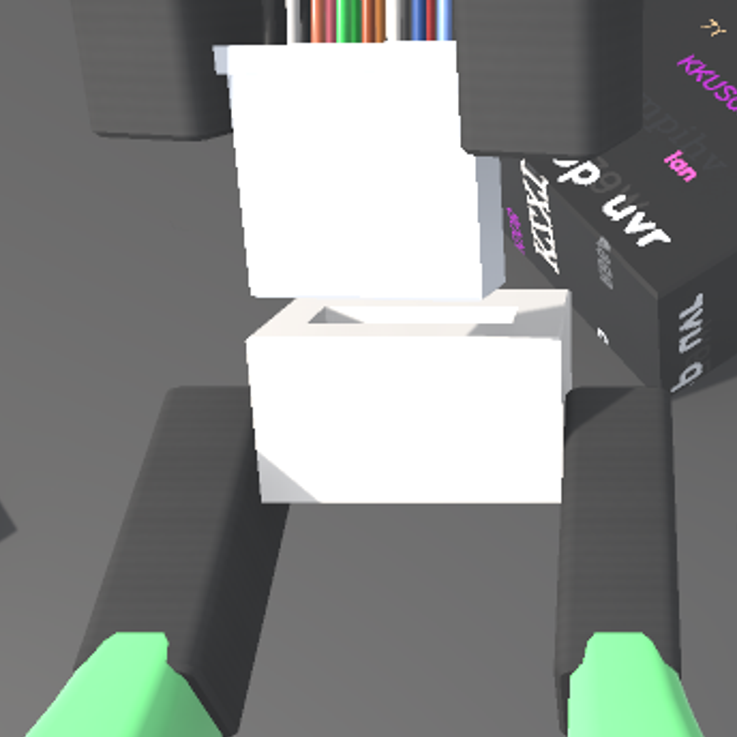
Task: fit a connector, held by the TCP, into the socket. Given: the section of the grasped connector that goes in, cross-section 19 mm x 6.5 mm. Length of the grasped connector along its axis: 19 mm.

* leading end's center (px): [380, 291]
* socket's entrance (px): [415, 314]
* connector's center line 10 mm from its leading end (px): [370, 166]
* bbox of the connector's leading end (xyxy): [251, 282, 505, 302]
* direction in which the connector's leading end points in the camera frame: [0.02, 0.96, 0.27]
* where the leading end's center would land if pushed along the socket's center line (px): [385, 367]
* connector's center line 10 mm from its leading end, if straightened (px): [372, 166]
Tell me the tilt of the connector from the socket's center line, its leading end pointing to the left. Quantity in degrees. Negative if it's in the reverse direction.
-1
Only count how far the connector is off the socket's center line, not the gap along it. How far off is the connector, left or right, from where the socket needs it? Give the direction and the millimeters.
2.9 mm left
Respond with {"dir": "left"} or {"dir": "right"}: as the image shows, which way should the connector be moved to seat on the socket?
{"dir": "right"}
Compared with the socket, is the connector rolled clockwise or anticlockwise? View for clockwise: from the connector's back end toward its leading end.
clockwise
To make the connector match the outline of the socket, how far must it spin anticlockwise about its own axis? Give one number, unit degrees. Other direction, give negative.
+10
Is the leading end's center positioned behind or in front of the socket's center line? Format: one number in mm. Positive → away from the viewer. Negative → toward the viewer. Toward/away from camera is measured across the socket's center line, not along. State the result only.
-17.8
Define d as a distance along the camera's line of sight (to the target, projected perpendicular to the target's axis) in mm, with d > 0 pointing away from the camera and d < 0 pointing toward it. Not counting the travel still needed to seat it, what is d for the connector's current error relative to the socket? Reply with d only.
-17.8
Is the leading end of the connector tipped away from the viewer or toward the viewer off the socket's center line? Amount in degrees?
1 degree toward
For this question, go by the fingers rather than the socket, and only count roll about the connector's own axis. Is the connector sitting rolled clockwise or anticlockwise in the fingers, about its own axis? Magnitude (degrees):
5 degrees anticlockwise
